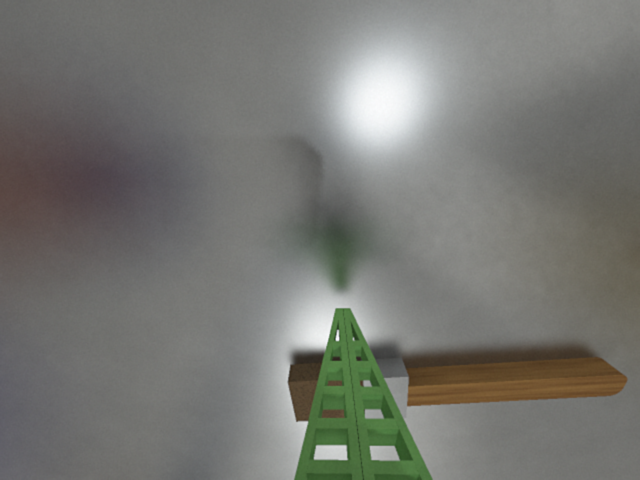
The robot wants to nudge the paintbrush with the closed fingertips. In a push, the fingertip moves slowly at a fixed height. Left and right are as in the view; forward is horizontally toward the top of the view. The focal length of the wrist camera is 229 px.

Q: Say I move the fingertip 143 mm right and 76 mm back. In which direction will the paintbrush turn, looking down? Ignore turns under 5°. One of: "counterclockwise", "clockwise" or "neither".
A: clockwise

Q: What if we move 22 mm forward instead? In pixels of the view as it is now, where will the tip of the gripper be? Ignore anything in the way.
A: [344, 275]

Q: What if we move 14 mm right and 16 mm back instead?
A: [367, 335]

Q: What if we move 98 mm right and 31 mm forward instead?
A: [552, 260]
